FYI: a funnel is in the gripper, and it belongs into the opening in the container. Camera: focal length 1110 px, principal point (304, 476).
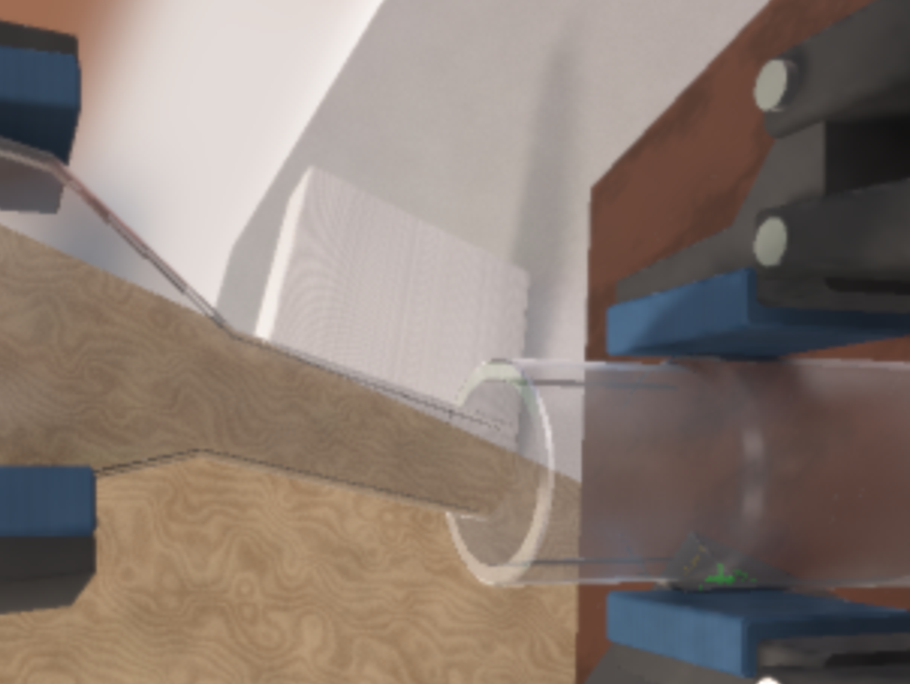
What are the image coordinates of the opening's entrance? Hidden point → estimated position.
(490, 472)
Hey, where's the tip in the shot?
(492, 471)
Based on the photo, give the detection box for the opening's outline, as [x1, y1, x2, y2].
[448, 377, 539, 565]
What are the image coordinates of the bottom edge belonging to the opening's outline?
(489, 566)
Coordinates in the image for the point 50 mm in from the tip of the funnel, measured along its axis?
(51, 346)
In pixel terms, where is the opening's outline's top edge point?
(490, 378)
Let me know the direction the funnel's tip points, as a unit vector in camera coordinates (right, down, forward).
[0.94, 0.25, 0.23]
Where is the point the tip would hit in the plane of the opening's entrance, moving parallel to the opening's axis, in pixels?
(505, 471)
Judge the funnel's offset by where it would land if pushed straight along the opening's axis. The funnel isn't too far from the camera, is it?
No, it isn't.
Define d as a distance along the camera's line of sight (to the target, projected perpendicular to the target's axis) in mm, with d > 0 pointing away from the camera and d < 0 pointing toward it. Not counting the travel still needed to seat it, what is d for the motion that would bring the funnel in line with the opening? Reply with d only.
3.6
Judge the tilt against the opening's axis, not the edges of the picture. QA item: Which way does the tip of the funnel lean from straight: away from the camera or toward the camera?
The tip leans 5° toward the camera.
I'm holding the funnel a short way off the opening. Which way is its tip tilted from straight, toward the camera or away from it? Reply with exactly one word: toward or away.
toward
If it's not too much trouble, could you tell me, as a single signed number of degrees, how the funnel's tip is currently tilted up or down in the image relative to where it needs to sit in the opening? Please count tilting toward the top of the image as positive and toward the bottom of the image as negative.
-14°
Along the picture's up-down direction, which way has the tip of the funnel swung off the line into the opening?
Downward
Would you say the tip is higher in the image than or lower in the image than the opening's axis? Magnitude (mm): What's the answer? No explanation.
Higher, 0.1 mm
